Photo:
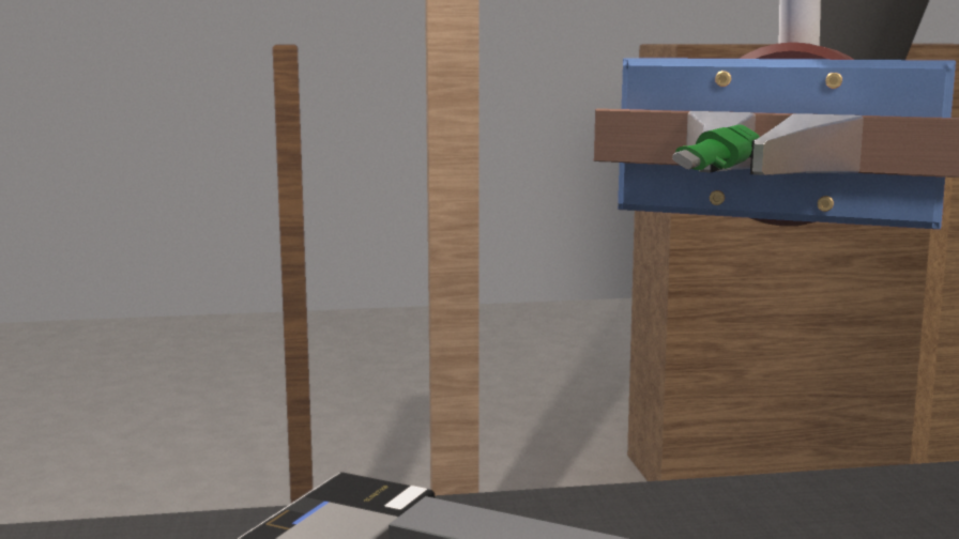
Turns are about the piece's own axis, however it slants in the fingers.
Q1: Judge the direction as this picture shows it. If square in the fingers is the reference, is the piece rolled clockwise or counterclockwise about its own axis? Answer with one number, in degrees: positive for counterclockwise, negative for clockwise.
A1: -30
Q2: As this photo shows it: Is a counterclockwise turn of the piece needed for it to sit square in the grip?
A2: Yes
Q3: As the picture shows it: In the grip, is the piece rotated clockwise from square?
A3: Yes
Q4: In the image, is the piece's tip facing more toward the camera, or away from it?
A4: Toward
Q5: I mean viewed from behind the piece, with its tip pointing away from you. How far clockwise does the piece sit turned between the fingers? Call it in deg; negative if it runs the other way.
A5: -30
